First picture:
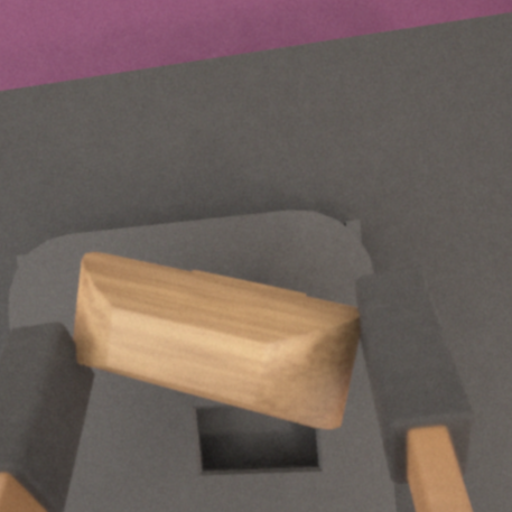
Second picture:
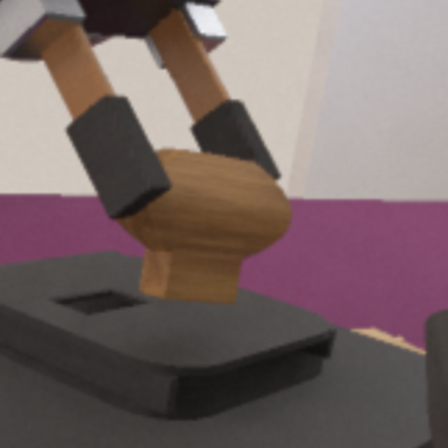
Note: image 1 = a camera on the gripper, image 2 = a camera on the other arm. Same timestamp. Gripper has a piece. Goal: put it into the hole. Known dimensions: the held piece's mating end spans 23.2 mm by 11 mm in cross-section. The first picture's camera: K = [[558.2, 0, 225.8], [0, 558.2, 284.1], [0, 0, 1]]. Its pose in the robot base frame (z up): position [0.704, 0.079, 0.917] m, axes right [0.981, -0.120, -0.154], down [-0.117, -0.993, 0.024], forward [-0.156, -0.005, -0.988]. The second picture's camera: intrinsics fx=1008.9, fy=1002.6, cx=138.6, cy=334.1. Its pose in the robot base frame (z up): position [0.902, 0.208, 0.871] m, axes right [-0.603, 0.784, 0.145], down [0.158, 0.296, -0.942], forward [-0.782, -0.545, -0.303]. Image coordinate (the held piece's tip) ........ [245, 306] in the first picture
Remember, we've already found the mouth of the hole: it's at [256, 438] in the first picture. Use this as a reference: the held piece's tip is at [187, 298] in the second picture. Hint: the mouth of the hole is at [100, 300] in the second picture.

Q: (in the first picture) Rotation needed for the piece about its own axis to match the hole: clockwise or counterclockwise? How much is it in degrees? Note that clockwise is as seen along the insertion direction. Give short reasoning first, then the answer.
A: Across its leading end, its midline runs from [195, 295] to [298, 318]
Matched to the hole, that would run from [195, 310] to [299, 303]
So it's rolled about 16° clockwise
Answer: Counterclockwise, 16°
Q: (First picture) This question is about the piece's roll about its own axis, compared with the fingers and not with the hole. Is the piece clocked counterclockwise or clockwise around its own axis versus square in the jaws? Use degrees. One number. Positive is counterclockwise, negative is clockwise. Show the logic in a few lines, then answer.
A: Across its leading end, its midline runs from [195, 295] to [298, 318]
Square in the fingers, that would run from [195, 313] to [299, 300]
So it's rolled about 20° clockwise
Answer: -20
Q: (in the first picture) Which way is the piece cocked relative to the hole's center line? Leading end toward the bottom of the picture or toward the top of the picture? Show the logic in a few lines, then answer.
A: Leading end at [245, 306]
30 mm back along its center line: [198, 343]
If it were straight, that would be at [222, 319]
The difference has a component of 24.5 px toward the bottom of the picture
At about 6.54 px/mm, that's 24.5 / 6.54 = 3.7 mm
Its rear end leans asin(3.7 / 30) = 7° that way, so its leading end points toward the top of the picture
Answer: Up
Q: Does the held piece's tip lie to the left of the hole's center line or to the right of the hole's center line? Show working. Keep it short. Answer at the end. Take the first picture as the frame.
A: Leading end at [245, 306], hole at [256, 438]
Gap along the axis ≈ 9.5 mm
Pushed straight in, it lands at [251, 304]
Its miss has a component of 5.3 px left
Scale that way ≈ 4.49 px/mm
Offset = 5.3 / 4.49 = 1.2 mm
Answer: Left
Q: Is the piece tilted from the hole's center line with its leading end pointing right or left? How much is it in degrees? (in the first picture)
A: Right, 7°
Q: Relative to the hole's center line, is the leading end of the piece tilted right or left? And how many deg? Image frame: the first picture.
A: Right, 7°
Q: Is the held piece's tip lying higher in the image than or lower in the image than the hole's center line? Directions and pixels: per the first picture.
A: Higher
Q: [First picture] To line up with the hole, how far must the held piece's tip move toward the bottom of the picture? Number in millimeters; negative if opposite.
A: 29.9
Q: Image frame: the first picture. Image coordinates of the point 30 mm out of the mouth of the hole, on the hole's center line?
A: [238, 490]
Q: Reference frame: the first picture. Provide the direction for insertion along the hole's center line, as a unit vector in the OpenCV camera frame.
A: [0.15, -0.02, 0.99]
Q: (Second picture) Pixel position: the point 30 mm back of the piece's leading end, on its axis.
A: [205, 182]
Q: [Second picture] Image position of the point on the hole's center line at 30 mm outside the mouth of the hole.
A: [115, 195]
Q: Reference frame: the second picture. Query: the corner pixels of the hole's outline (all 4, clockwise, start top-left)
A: [49, 299], [111, 288], [149, 301], [87, 314]
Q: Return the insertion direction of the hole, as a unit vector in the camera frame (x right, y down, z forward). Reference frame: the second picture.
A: [-0.14, 0.94, 0.30]
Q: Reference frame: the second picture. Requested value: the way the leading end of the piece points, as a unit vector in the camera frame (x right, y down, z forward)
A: [-0.14, 0.98, 0.13]
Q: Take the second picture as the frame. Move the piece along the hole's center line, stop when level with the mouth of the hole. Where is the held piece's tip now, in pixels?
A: [181, 333]
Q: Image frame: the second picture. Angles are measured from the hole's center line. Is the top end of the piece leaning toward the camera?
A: No
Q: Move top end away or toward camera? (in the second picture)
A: toward
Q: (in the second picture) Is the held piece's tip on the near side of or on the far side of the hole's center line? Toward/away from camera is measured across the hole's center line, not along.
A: Near side
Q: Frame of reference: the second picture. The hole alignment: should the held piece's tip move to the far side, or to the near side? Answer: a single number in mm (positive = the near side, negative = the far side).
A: -19.1
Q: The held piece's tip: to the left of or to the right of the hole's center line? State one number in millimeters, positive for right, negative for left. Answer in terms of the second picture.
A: 23.0
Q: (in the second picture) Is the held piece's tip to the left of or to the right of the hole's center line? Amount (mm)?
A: Right, 23.0 mm
